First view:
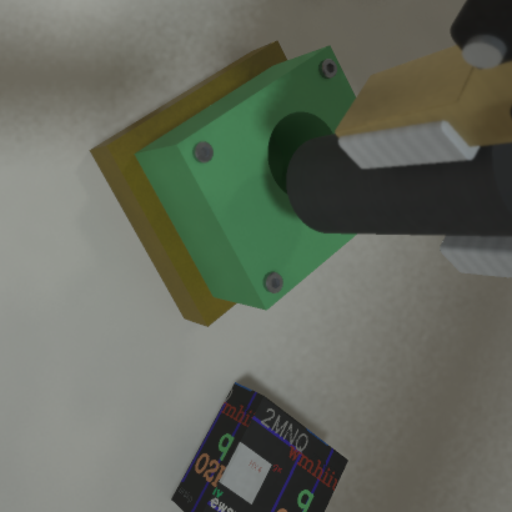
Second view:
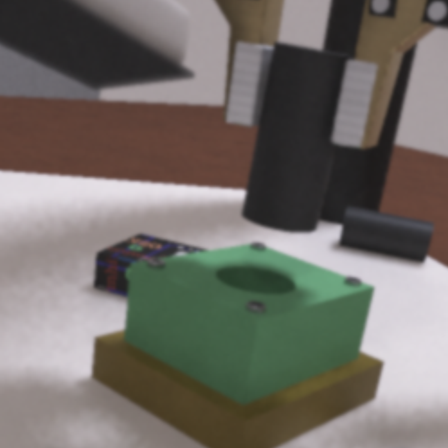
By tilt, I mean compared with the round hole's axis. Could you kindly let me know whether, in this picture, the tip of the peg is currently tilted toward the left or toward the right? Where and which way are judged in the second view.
The tip is tilted toward the left.

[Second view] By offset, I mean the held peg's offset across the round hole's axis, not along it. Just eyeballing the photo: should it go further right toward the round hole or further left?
It should go further left.

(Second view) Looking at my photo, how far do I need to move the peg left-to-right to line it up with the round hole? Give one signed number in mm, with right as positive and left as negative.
-4.1 mm

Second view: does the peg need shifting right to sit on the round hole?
no

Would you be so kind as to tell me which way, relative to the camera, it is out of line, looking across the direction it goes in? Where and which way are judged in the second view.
Away from the camera

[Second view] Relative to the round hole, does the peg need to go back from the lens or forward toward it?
Forward toward the lens, 11.6 mm.

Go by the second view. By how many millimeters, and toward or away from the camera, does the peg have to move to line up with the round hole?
11.6 mm toward the camera.
